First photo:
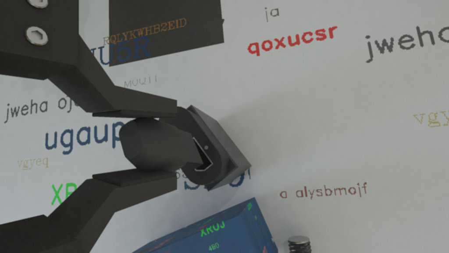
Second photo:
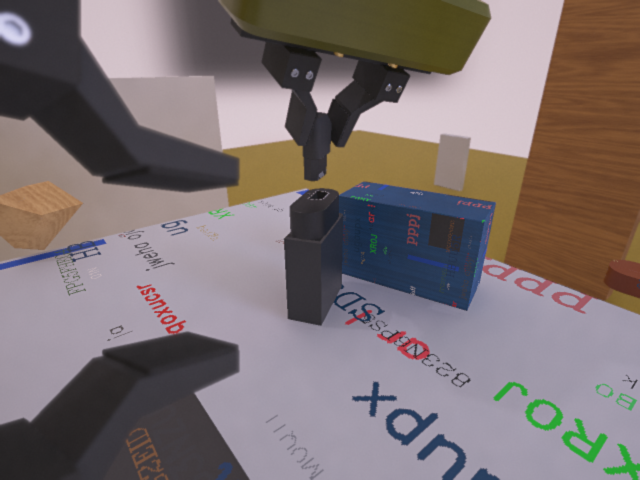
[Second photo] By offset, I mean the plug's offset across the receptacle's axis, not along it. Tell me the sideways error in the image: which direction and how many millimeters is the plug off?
Left, 2 mm
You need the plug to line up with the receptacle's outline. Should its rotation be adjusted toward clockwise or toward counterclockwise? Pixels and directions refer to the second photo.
It should be adjusted toward counterclockwise.
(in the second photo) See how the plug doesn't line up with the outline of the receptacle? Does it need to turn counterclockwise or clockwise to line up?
counterclockwise
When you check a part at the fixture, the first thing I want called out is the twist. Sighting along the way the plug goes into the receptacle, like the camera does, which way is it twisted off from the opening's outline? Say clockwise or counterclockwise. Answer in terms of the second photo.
clockwise
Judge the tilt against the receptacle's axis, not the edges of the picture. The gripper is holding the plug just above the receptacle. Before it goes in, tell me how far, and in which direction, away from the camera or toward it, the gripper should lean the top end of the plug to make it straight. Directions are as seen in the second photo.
10 degrees, away from the camera
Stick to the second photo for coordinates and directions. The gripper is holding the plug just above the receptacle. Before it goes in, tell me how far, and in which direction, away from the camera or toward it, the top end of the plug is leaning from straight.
10 degrees, toward the camera
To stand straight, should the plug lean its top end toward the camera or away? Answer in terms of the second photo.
away
